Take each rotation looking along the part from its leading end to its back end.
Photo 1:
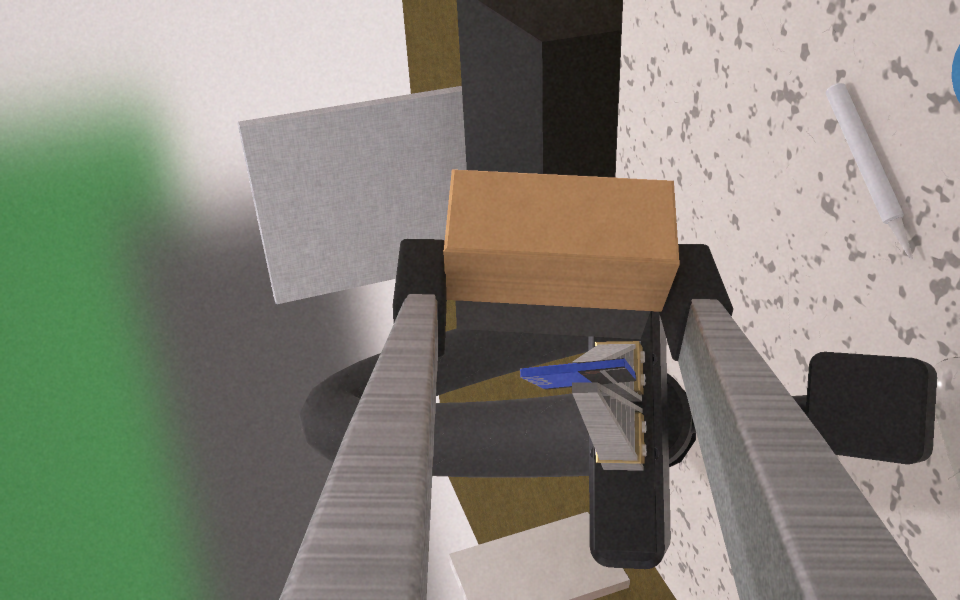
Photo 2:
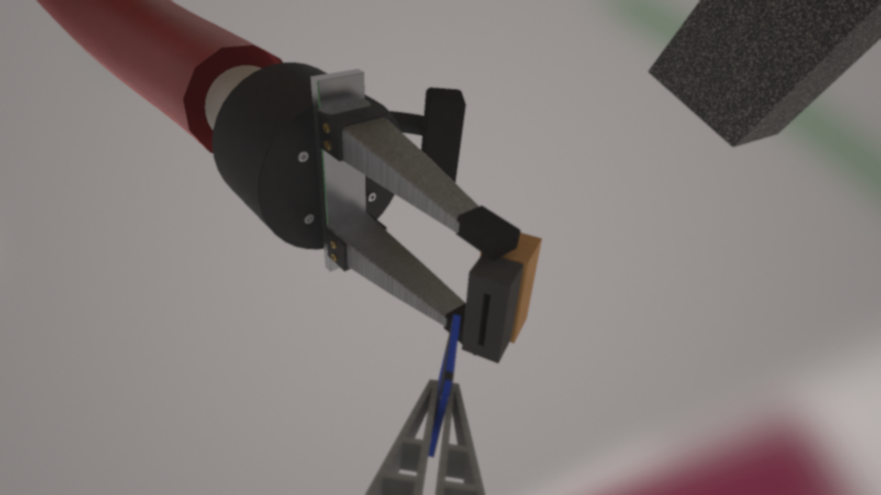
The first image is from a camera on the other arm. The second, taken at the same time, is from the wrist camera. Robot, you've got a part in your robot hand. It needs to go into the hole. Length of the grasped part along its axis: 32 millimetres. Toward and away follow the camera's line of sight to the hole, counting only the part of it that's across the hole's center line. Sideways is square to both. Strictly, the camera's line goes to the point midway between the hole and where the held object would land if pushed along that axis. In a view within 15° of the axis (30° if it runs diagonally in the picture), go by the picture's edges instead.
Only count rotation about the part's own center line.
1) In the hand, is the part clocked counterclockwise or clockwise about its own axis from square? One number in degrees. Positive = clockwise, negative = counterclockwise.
-5
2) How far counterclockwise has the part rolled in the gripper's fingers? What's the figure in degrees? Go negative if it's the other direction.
5
